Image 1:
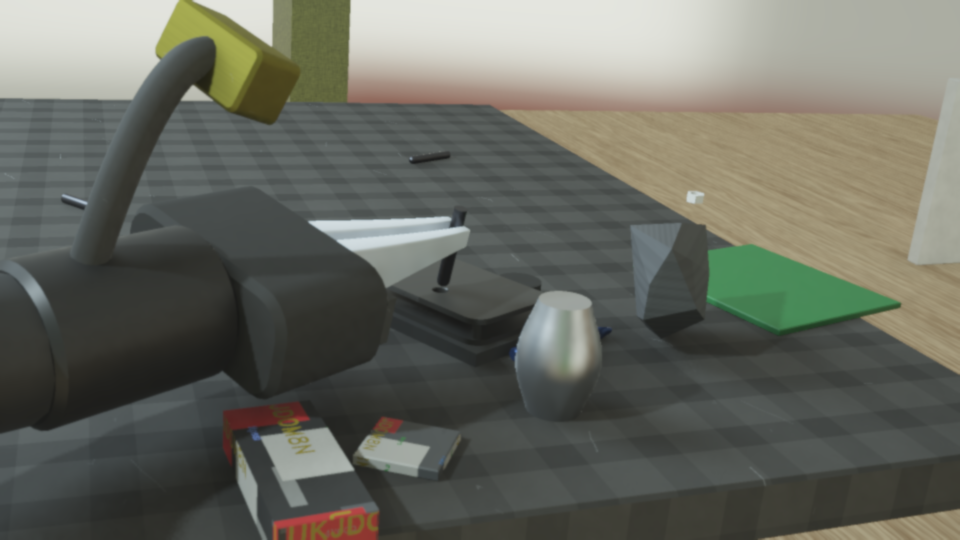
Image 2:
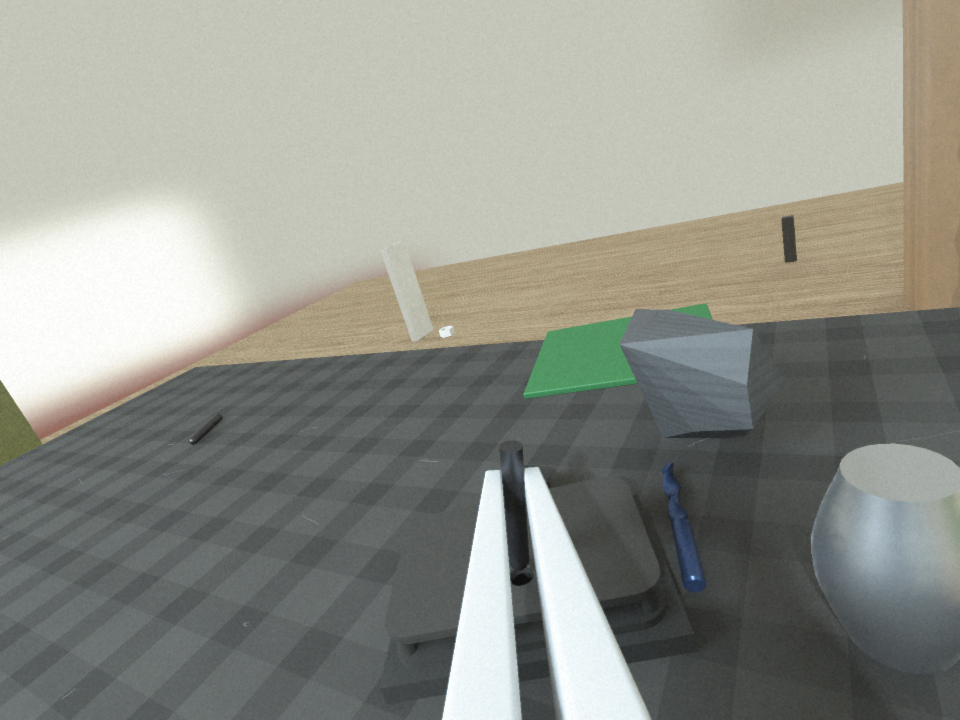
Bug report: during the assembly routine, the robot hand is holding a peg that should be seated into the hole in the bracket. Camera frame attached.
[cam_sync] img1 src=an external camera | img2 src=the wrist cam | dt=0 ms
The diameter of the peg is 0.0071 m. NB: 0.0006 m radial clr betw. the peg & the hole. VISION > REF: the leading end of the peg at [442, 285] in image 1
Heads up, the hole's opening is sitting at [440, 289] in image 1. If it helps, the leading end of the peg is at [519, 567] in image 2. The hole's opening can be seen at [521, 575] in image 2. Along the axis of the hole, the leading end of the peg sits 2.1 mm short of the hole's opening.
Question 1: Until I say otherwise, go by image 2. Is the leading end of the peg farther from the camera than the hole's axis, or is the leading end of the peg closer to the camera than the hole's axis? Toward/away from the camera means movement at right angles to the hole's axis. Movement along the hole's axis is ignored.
Farther
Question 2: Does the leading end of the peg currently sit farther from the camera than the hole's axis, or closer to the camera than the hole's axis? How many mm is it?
Farther, 1 mm
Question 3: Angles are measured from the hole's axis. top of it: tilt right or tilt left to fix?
left
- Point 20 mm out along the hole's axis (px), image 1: [442, 254]
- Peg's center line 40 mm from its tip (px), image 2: [512, 462]
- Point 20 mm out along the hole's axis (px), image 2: [505, 526]
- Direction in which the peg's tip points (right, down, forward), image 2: [0.08, 0.93, 0.35]
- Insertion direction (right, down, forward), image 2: [0.27, 0.90, 0.34]
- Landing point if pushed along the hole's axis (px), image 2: [520, 572]
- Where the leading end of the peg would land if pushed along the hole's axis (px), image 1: [441, 289]
